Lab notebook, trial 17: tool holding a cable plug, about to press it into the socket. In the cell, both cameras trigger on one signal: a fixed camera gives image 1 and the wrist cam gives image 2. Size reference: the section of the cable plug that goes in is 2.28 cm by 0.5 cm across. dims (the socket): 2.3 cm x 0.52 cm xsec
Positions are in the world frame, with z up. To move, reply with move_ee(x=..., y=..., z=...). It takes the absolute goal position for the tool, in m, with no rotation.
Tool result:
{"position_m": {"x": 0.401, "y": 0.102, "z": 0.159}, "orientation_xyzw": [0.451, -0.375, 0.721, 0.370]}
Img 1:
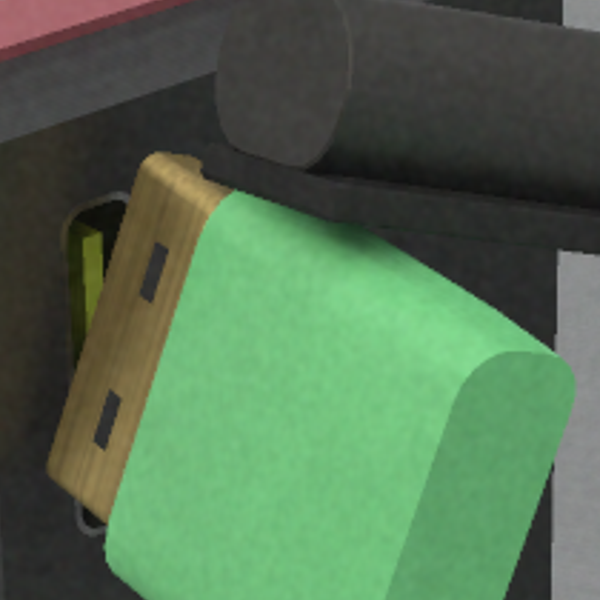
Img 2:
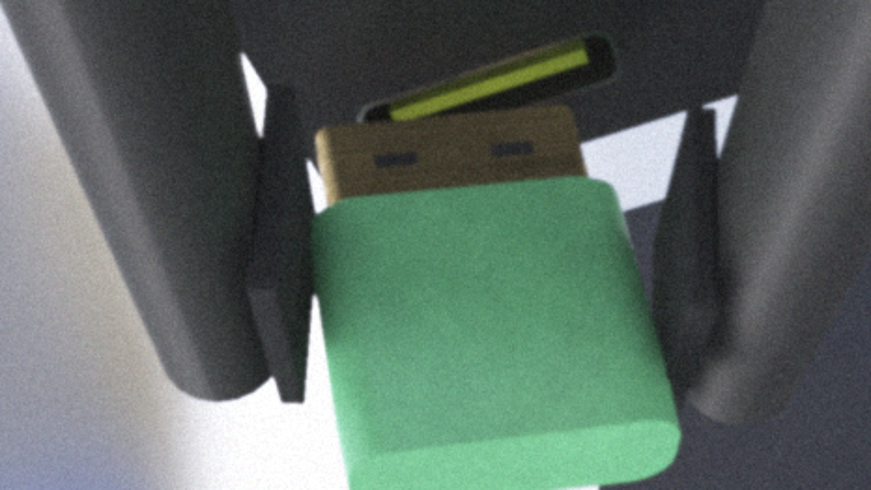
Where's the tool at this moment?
{"x": 0.401, "y": 0.102, "z": 0.159}

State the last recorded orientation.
[0.451, -0.375, 0.721, 0.370]
